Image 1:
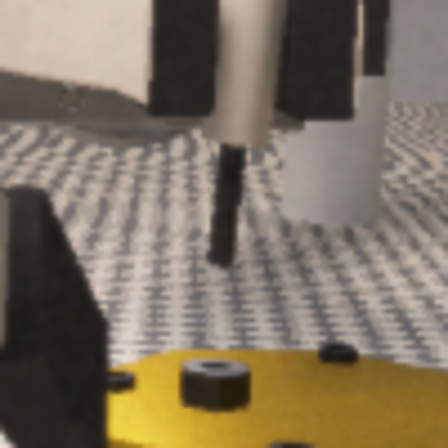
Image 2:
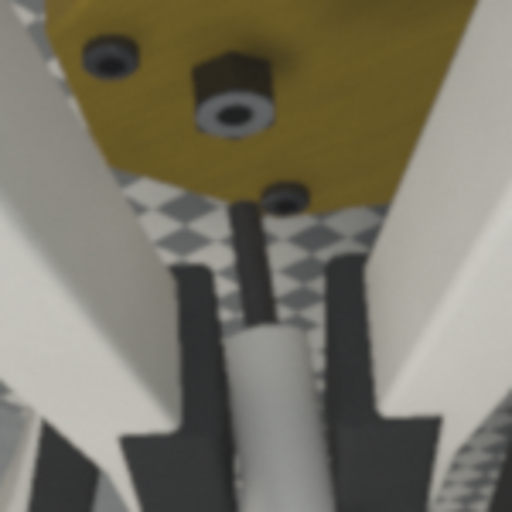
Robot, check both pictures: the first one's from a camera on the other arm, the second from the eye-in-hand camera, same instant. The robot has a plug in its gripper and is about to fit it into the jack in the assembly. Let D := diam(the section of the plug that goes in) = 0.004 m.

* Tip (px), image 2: [243, 205]
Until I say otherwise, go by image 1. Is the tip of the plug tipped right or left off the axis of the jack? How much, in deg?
Left, 3 deg
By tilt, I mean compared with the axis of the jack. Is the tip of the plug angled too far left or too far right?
Too far left
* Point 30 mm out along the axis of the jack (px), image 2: [255, 340]
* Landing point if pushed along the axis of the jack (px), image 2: [233, 101]
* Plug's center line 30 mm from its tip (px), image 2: [280, 445]
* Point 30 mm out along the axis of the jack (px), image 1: [230, 158]
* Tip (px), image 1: [219, 266]
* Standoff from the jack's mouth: 14.1 mm
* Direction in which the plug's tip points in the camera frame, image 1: [-0.13, 0.97, 0.19]
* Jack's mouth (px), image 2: [235, 115]
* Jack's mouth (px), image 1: [216, 366]
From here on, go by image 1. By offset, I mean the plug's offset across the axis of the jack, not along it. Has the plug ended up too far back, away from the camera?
Yes
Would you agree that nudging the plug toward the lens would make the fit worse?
No
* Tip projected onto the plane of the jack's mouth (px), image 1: [213, 361]
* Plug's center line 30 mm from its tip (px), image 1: [245, 58]
